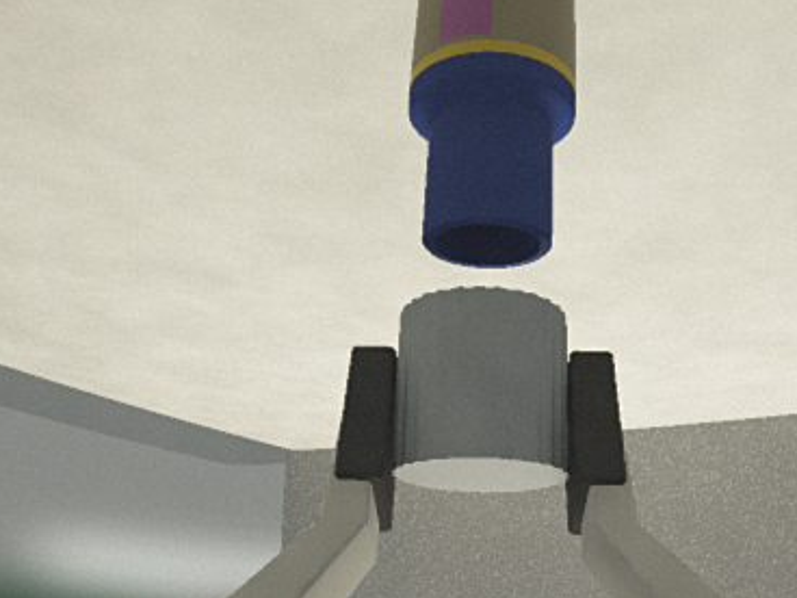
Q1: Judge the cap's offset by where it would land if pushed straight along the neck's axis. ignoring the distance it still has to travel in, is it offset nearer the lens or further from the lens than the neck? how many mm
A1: further from the lens, 4 mm
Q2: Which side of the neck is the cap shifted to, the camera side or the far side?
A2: The far side, 4 mm.
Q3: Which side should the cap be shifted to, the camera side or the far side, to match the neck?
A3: The camera side, 4 mm.
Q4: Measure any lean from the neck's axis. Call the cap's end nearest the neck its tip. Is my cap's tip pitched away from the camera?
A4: Yes.
